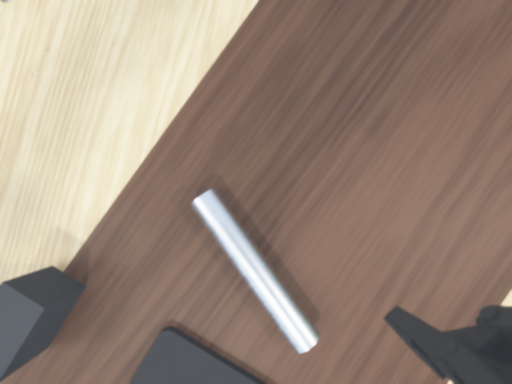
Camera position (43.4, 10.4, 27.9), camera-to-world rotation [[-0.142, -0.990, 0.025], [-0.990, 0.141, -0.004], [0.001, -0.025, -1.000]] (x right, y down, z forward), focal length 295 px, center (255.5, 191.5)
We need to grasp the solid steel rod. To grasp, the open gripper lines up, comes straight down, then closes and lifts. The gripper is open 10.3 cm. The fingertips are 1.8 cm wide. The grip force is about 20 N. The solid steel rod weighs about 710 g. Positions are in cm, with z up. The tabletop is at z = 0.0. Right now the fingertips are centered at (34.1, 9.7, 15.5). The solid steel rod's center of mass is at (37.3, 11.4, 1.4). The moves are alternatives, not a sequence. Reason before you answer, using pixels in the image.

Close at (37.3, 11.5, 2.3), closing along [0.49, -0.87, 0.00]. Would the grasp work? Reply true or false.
Open fingertips: (206, 308) and (300, 234)
Their height above the table: 2.3 cm
Way in: clear.
The fingers overlap it by 0.4 cm from their tips.
They meet a corner or a slope.
That's too steep for friction to hold.
Answer: false

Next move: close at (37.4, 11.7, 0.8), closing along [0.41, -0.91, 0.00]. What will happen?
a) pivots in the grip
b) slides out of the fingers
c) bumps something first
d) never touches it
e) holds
Open fingertips: (203, 295) and (299, 235)
Their height above the table: 0.8 cm
Way in: clear.
The fingers overlap it by 1.9 cm from their tips.
Width at the pads: 2.7 cm
Once gripped, the pads press on it head-on.
Weight: about 710 g
Center of mass: (254, 268), 0.3 cm horizontally from the middle of where it's gripped
The pads can hold that.
Answer: e
